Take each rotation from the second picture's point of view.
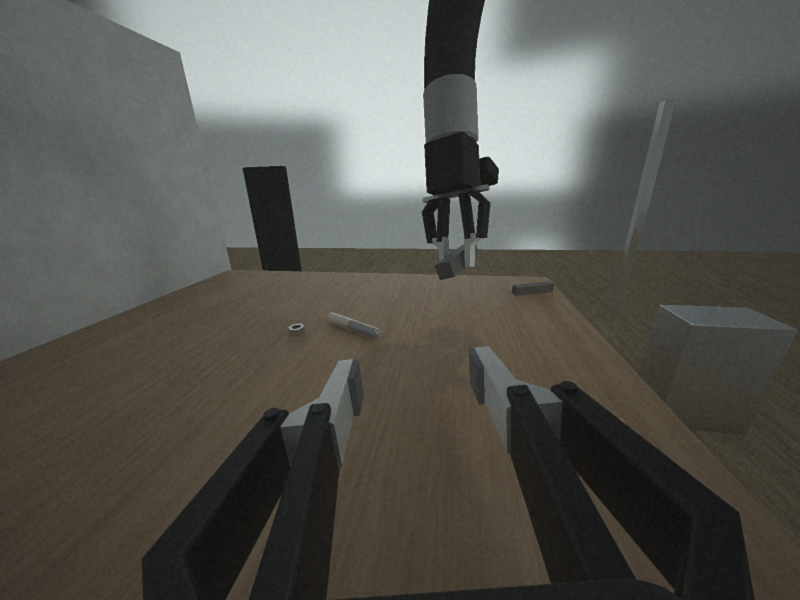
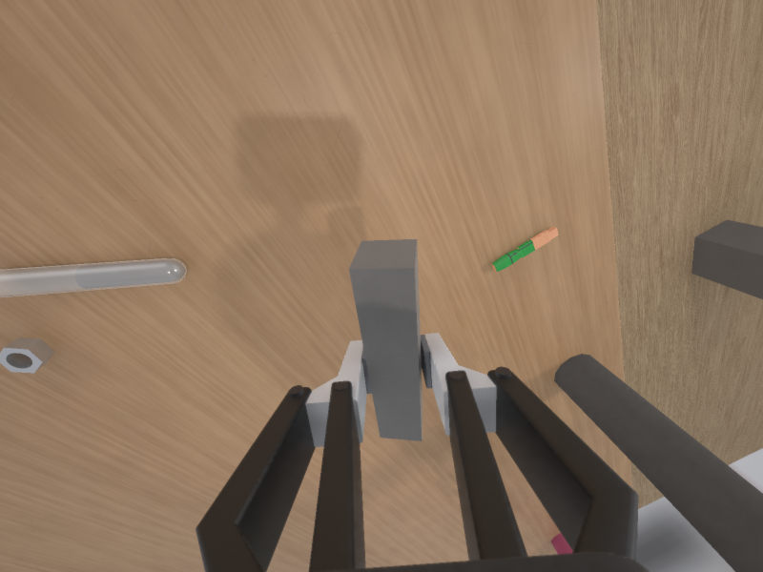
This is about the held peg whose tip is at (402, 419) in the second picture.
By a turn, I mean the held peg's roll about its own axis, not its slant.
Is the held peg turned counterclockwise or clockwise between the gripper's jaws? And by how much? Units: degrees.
clockwise, 9.9 deg
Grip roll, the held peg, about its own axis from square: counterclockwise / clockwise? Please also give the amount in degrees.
clockwise, 9.9 deg
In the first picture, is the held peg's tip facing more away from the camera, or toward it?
toward
